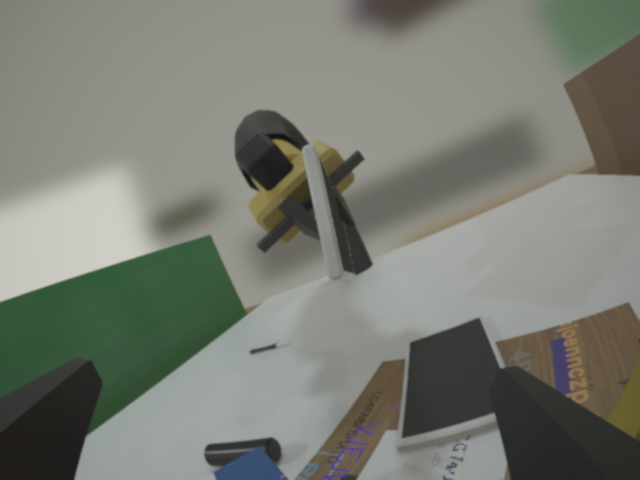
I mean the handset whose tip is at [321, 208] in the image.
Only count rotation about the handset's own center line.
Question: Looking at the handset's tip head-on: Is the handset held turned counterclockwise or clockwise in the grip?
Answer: clockwise
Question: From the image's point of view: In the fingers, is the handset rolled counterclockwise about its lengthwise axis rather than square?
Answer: no
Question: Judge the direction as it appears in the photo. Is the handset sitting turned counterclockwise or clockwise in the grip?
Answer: clockwise
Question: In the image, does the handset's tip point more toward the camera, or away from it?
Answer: toward
